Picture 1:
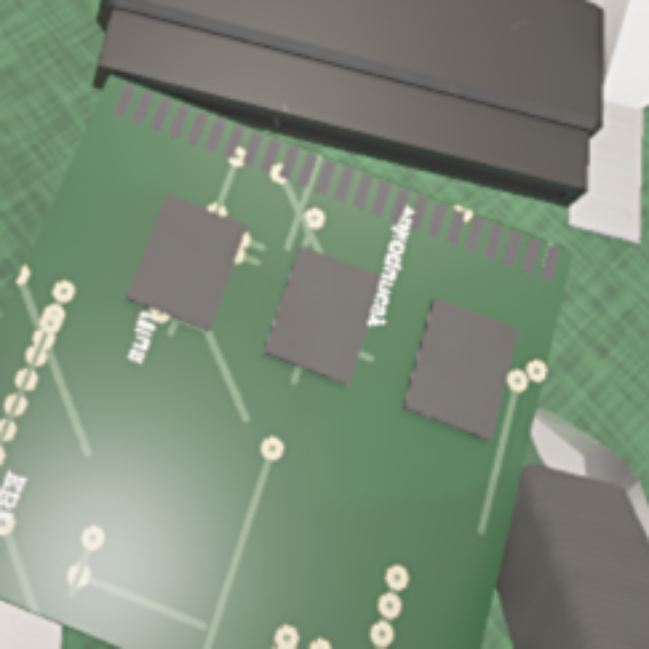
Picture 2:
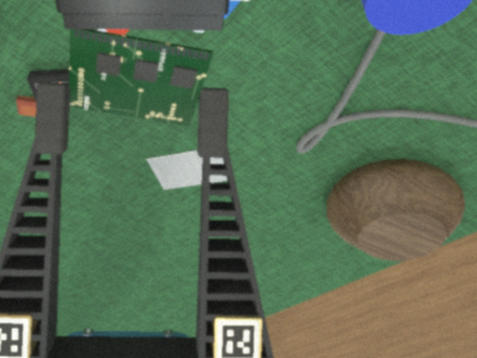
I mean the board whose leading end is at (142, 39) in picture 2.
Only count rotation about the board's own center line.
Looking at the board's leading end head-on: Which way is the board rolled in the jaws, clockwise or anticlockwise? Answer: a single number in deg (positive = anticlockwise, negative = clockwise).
-5
